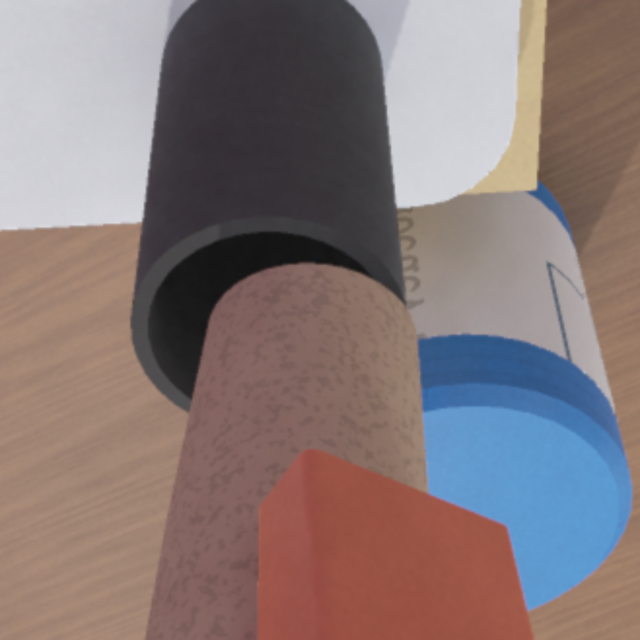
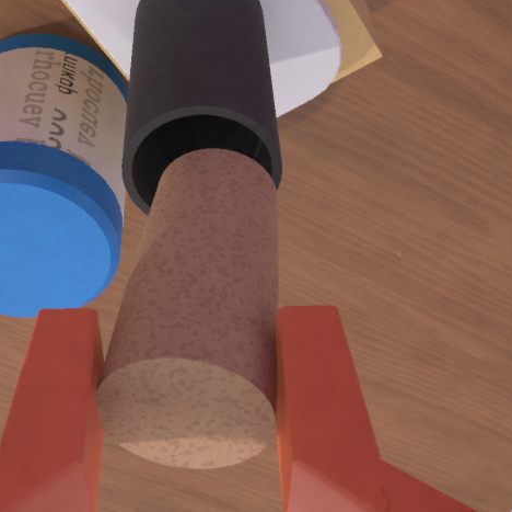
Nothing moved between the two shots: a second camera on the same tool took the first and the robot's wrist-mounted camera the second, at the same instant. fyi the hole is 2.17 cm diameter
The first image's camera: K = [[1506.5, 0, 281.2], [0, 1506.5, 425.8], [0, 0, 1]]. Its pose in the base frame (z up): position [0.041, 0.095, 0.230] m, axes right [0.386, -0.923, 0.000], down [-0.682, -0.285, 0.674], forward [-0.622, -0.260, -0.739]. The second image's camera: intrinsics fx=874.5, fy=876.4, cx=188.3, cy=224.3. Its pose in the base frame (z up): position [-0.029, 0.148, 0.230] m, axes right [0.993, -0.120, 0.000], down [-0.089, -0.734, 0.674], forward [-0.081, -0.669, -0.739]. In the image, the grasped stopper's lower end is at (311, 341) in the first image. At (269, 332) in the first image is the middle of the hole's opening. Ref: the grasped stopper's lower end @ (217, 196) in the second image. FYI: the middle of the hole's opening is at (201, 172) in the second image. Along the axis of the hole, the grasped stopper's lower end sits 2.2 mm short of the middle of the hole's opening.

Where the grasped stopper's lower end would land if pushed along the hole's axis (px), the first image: (311, 326)
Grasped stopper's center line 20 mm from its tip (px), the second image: (203, 290)
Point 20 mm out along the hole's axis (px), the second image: (203, 264)
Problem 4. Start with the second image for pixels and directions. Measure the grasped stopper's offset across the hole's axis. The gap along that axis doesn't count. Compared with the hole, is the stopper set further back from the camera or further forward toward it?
Further back
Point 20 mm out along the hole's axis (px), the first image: (267, 490)
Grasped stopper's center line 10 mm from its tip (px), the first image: (306, 427)
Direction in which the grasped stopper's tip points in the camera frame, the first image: [0.06, -0.75, 0.66]
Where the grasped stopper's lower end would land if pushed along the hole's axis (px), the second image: (217, 187)
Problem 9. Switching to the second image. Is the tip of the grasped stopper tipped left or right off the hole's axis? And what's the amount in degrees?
7.0 deg right
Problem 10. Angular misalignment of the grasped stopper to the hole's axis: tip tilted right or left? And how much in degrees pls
7.0 deg right
